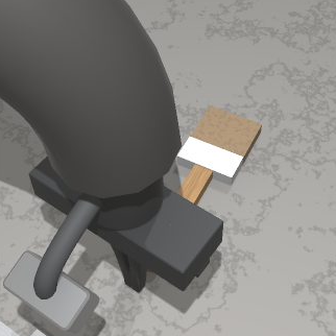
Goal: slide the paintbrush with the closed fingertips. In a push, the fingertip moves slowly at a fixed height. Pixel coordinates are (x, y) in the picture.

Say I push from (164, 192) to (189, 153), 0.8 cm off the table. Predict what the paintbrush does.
It slides, and turns clockwise by about 10° (seen from above).
